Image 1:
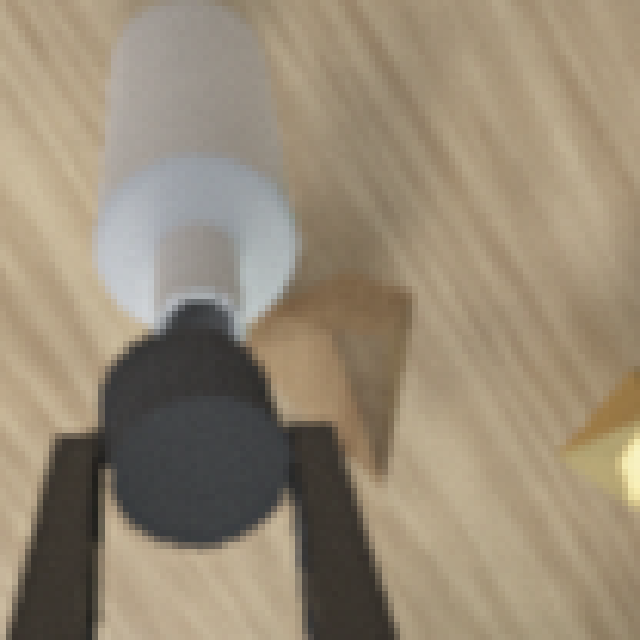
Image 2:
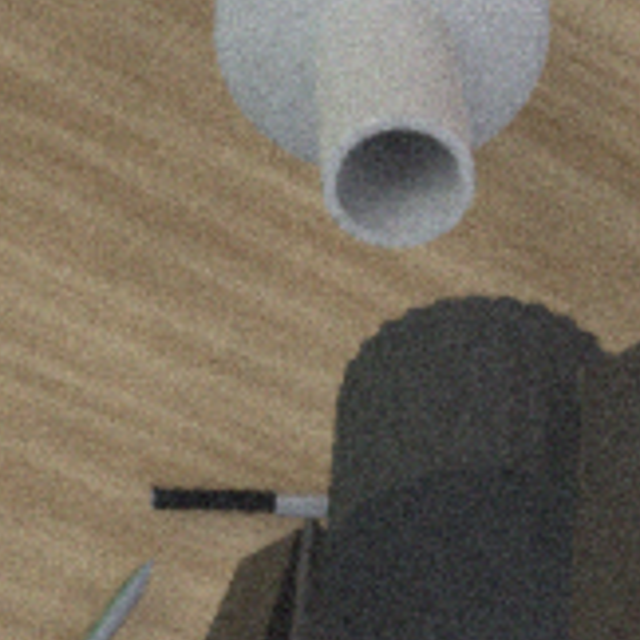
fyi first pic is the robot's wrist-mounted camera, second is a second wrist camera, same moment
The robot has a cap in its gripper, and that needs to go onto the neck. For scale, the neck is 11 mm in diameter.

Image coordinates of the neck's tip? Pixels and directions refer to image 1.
(199, 330)
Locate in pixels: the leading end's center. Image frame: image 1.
(183, 399)
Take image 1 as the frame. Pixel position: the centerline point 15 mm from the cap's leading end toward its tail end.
(201, 473)
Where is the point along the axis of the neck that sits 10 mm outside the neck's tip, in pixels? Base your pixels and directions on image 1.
(201, 371)
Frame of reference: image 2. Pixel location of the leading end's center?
(482, 409)
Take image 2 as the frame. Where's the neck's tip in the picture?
(398, 184)
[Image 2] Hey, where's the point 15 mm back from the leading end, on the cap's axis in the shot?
(481, 580)
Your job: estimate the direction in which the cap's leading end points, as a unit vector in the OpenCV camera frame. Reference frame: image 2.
[0.01, -0.57, 0.82]
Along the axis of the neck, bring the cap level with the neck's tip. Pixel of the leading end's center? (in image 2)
(454, 213)
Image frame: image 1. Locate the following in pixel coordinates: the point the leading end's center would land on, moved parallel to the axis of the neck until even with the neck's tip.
(181, 299)
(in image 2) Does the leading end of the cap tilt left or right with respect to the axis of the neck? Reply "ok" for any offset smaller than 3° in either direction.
Right
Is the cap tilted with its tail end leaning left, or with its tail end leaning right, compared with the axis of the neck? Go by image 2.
Left
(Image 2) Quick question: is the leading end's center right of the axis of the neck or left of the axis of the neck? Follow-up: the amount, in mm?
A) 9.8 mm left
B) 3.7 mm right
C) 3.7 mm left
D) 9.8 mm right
B
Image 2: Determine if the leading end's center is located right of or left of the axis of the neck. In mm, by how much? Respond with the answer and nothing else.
Right, 3.7 mm
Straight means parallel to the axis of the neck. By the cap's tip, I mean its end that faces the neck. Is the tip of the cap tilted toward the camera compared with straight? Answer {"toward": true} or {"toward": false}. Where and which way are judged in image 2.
{"toward": true}
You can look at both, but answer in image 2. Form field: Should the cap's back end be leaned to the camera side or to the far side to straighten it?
The back end should be leaned 3° to the camera side.
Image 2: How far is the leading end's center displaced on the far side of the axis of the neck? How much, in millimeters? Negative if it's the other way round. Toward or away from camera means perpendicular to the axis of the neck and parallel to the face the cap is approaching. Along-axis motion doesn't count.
3.0
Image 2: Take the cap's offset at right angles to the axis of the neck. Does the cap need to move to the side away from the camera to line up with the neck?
No
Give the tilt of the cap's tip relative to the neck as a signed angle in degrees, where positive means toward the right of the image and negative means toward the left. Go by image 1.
-6°
